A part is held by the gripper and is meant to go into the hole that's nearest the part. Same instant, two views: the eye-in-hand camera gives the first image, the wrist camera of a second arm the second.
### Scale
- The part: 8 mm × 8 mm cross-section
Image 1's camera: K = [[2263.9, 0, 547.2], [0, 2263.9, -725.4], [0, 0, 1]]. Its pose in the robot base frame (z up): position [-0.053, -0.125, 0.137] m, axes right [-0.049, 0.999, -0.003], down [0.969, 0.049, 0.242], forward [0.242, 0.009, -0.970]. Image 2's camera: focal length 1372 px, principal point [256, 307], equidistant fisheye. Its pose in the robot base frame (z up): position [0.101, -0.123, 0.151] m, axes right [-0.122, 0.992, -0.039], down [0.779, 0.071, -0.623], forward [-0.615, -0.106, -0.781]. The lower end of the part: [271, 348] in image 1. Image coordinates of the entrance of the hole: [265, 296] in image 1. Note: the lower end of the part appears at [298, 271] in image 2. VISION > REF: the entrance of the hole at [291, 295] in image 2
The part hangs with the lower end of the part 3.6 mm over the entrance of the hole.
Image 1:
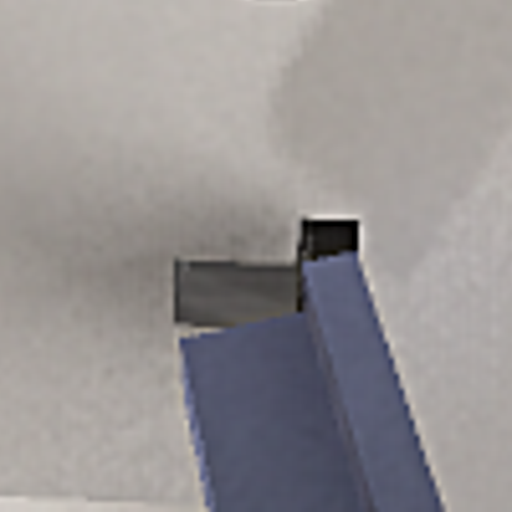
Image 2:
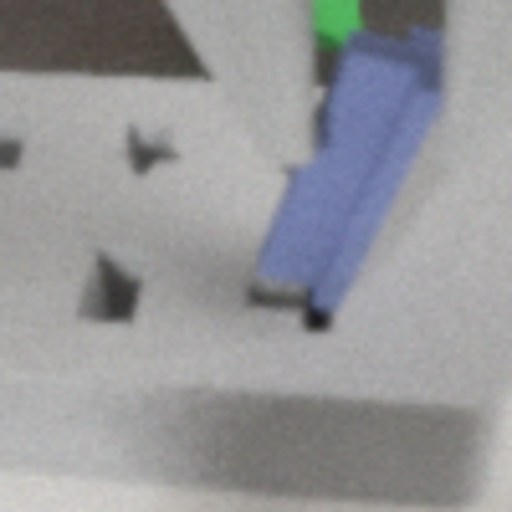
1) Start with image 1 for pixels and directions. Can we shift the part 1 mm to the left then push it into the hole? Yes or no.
No. Tilt the part's rear end 16.6° to the left and 3.8° away from the viewer, pivoting on its tip. Twist it 4.1° clockwise, as seen from its rear end. Then make that move, and push it straight in.
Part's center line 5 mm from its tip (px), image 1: [292, 426]
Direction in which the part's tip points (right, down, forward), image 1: [-0.29, -0.22, 0.93]
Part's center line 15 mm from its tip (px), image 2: [346, 166]
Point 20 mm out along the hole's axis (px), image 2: [286, 150]
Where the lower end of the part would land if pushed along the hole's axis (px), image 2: [299, 294]
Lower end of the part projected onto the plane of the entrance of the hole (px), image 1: [281, 294]

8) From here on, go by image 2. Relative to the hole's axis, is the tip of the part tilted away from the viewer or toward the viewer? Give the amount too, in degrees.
0.6° away

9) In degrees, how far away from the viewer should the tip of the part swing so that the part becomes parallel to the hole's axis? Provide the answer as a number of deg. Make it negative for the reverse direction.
-0.6

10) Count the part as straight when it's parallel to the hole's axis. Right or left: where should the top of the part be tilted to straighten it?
left
